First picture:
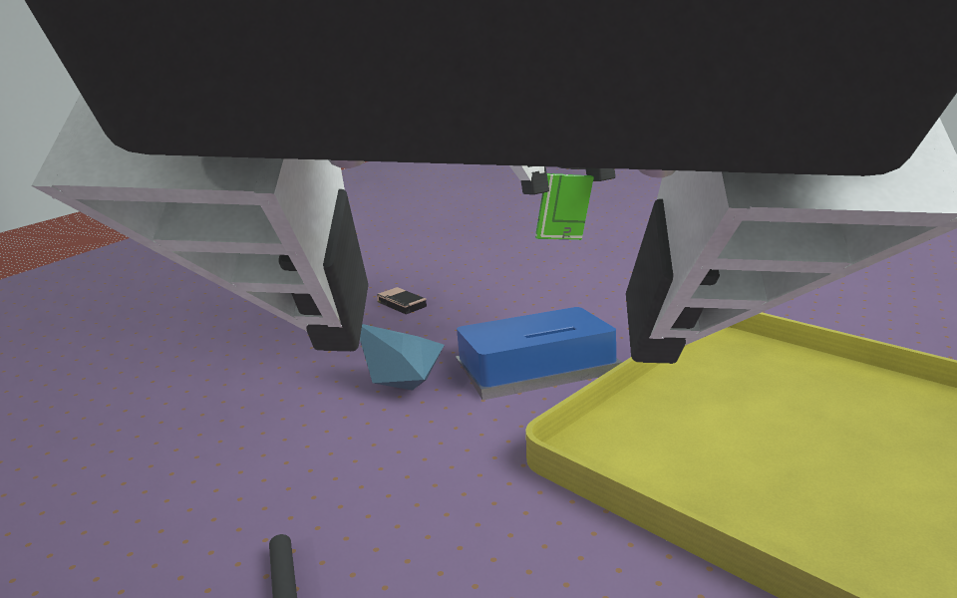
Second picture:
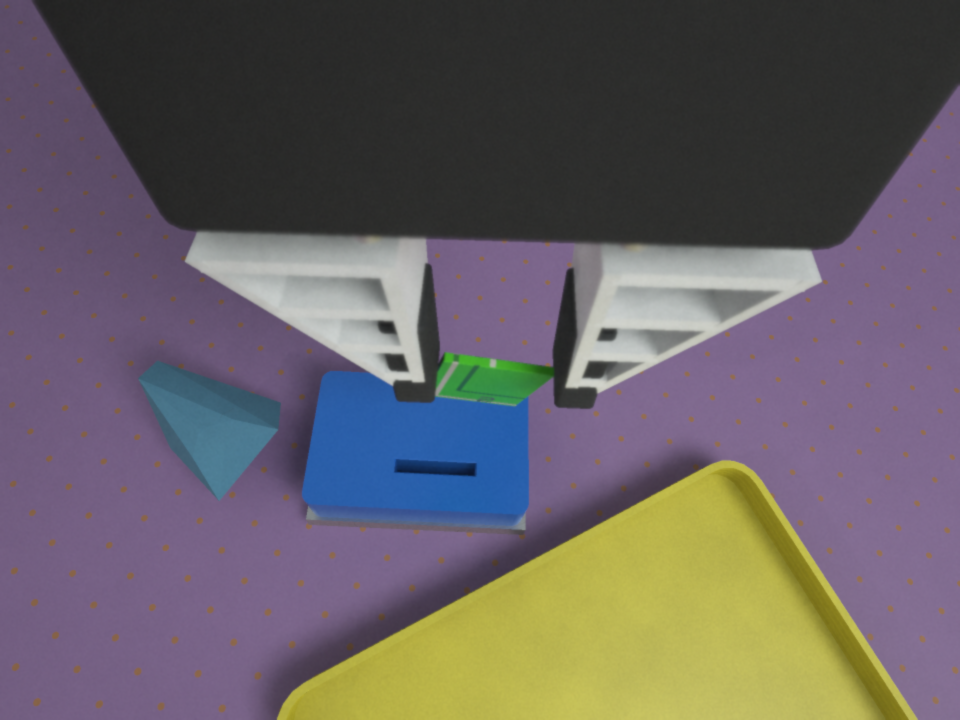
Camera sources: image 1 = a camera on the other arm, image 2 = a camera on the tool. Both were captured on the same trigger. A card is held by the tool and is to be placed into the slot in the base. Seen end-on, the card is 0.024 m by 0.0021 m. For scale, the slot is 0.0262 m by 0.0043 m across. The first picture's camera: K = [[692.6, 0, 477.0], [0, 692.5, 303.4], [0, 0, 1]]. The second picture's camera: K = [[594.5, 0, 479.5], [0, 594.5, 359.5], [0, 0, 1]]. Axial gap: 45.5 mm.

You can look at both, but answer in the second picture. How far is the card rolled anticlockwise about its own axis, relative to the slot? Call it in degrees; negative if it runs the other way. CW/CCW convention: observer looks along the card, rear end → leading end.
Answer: -1
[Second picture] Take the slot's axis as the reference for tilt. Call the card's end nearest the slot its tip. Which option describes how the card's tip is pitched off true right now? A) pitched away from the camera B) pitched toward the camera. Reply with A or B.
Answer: A
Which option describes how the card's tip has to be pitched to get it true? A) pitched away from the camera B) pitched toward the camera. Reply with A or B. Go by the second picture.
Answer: B
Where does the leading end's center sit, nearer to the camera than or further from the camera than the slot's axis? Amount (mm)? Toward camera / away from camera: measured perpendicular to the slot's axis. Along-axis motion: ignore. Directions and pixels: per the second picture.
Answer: further, 5.1 mm
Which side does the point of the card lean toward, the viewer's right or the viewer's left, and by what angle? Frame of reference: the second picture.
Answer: The viewer's left, 9°
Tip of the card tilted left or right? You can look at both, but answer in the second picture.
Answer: Left
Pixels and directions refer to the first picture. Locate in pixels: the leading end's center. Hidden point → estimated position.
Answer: [558, 238]
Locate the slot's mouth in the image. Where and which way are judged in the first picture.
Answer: [550, 332]
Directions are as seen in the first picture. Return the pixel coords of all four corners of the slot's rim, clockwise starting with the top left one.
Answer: [524, 335], [572, 326], [576, 329], [527, 337]
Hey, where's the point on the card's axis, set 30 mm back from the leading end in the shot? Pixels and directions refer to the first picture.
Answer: [569, 179]
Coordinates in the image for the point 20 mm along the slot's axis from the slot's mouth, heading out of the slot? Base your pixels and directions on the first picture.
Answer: [548, 293]
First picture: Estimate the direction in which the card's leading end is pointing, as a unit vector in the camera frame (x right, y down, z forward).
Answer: [-0.12, 0.90, 0.41]
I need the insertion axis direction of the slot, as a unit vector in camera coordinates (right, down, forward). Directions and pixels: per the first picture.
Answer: [0.08, 0.96, 0.28]
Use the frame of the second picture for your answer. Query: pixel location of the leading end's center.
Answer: [470, 397]
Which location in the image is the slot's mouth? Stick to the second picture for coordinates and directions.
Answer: [435, 467]
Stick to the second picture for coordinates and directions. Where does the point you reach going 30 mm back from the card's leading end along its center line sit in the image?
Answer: [498, 366]
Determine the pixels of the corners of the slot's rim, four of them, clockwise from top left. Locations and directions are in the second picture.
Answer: [395, 458], [476, 462], [475, 475], [394, 471]
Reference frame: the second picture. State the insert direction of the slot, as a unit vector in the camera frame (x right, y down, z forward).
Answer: [-0.07, 0.46, 0.88]
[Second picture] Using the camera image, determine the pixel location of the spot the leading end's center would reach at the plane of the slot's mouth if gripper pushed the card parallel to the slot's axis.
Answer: [463, 454]
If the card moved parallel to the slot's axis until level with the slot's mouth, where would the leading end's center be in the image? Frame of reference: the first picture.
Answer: [562, 326]
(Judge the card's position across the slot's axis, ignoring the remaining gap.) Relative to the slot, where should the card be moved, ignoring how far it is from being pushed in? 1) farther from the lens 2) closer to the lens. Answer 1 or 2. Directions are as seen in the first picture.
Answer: 2
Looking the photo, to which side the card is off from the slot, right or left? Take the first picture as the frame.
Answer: Right
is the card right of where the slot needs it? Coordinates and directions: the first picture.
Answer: yes
